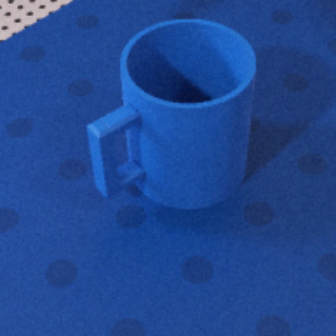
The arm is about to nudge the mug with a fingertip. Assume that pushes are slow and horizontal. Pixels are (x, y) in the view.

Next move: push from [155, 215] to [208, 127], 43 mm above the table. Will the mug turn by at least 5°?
Yes.
